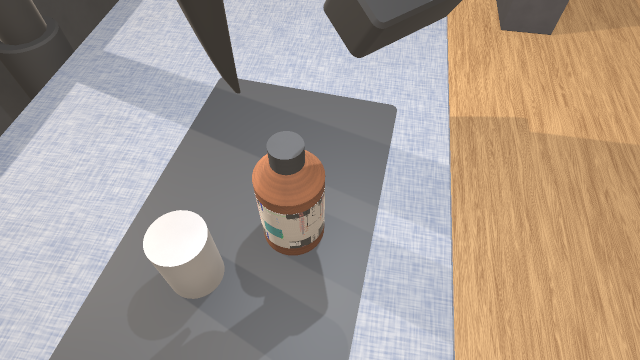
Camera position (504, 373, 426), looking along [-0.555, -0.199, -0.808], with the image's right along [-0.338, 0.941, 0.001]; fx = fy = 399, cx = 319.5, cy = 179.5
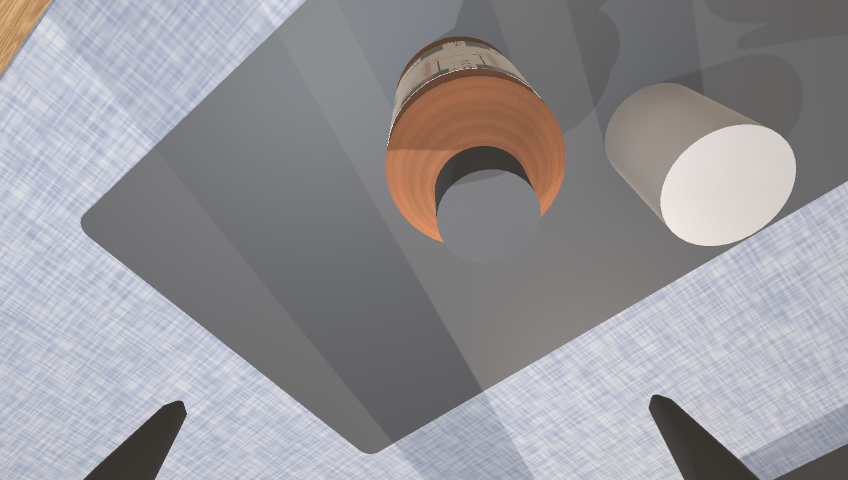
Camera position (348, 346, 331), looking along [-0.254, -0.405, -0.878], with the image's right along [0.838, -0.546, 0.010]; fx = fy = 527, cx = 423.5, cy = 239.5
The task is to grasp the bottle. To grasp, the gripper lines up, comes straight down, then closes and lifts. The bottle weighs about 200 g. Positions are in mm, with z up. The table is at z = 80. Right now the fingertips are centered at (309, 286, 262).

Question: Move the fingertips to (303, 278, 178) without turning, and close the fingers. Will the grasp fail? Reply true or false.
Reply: true
